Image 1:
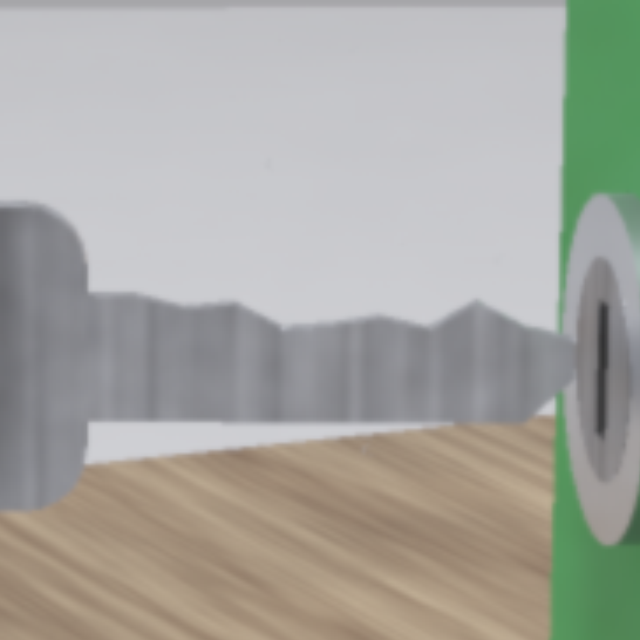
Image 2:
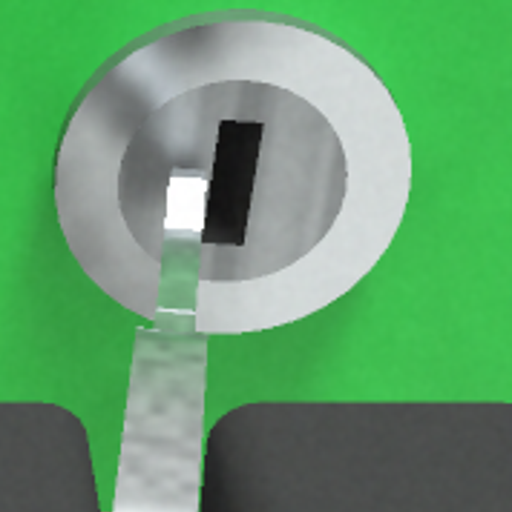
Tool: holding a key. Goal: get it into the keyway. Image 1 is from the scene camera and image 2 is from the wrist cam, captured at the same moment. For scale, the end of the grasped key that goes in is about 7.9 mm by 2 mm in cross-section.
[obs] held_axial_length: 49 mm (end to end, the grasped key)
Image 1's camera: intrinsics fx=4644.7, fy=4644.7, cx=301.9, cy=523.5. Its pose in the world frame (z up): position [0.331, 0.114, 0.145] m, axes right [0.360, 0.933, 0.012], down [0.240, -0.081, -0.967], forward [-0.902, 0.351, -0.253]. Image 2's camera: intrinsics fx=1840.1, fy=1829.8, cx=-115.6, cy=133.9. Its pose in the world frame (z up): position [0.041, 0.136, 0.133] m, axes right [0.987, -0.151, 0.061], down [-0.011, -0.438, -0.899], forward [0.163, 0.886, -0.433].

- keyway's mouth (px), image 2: (231, 183)
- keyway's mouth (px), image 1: (602, 370)
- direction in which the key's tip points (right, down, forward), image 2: [0.19, -0.42, 0.89]
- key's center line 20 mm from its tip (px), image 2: (171, 360)
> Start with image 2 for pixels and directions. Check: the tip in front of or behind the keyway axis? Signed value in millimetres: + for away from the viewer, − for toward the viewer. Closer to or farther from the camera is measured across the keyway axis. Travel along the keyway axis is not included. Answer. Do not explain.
-1.2
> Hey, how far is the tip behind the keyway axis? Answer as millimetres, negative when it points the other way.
-1.2
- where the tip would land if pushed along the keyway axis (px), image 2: (185, 177)
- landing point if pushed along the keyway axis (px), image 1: (592, 357)
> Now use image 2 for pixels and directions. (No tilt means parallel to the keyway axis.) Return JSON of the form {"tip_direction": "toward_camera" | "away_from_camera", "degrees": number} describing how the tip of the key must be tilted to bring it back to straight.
{"tip_direction": "toward_camera", "degrees": 3}
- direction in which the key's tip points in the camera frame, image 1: [1.00, 0.00, 0.03]
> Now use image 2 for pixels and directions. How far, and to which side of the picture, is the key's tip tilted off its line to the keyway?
8° to the right
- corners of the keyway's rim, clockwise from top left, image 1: (599, 297), (610, 306), (606, 443), (595, 432)
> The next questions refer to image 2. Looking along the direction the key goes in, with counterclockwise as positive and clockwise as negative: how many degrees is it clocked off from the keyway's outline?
4°
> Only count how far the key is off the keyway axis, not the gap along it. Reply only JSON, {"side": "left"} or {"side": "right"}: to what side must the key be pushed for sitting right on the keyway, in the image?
{"side": "right"}
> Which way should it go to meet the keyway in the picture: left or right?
Right
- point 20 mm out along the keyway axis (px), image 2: (283, 361)
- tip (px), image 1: (573, 357)
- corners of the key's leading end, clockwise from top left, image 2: (172, 167), (206, 170), (203, 204), (169, 202)
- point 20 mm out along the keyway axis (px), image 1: (279, 379)
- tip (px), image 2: (187, 186)
